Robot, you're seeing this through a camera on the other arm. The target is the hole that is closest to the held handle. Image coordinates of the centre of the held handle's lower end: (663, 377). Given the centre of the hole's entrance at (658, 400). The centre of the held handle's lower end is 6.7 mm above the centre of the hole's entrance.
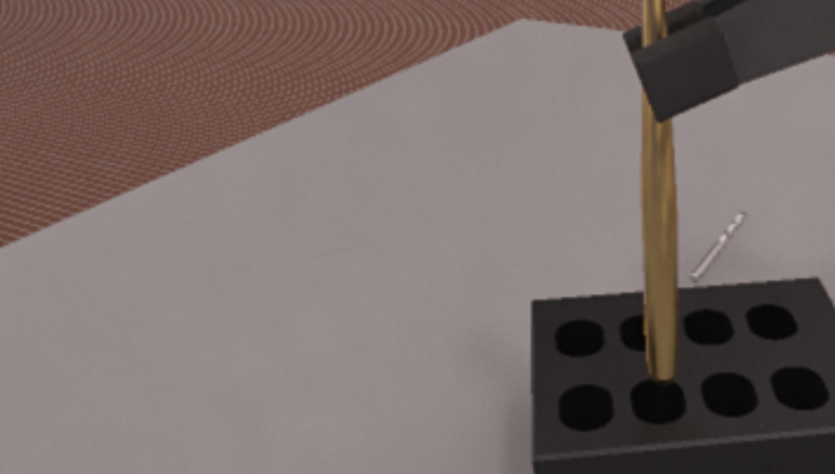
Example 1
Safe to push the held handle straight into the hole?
Not yet. Swing the held handle's tail end 2° towards the camera, pivoting on its bottom. Then guide it straight in.

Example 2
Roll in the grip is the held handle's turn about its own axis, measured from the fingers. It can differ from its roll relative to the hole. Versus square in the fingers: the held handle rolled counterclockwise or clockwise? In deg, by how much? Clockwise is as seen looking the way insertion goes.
0°

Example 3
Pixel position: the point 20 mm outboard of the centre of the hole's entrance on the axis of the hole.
(656, 342)

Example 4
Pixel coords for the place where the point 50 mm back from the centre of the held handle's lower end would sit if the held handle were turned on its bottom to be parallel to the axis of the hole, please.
(660, 213)

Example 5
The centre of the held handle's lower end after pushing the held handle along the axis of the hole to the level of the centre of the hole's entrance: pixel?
(663, 396)
